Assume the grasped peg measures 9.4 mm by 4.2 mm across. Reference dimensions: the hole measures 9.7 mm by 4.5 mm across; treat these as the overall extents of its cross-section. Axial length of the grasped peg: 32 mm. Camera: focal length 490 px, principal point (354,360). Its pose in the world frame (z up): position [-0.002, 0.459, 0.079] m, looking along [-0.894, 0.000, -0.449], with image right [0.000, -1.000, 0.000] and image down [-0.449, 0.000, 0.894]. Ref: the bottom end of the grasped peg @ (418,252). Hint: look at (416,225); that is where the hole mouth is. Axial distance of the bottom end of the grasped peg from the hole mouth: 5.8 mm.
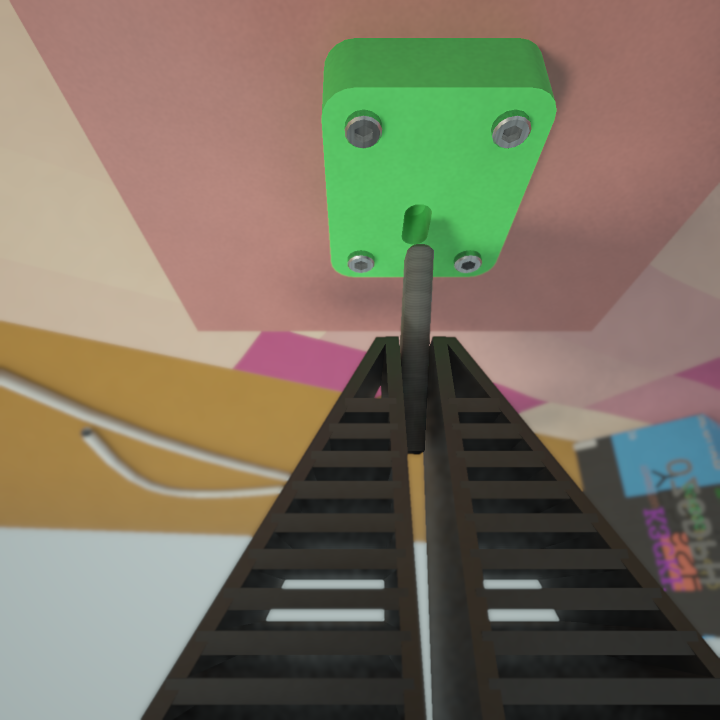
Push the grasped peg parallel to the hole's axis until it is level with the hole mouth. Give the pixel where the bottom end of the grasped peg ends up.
(416,225)

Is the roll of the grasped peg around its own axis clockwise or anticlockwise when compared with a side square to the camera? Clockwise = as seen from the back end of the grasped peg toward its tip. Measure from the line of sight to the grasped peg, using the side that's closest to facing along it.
Clockwise

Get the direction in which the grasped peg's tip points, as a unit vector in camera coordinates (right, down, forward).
[0.06, -0.99, 0.10]

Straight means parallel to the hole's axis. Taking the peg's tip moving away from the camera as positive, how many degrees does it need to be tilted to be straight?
20°

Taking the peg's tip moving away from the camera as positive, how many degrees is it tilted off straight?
-20°

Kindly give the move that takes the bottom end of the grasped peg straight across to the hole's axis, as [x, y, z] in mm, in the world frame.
[-0.1, 0.1, 0.0]

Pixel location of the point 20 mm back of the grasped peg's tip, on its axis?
(412,375)

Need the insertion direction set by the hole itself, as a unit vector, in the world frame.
[0.00, 0.00, -1.00]

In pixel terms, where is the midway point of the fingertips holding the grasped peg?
(410,358)

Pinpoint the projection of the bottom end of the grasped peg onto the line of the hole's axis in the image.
(418,252)

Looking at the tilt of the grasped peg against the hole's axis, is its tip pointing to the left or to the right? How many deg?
7° right

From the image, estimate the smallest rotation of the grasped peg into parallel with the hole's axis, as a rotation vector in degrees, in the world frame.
[4, 21, 0]
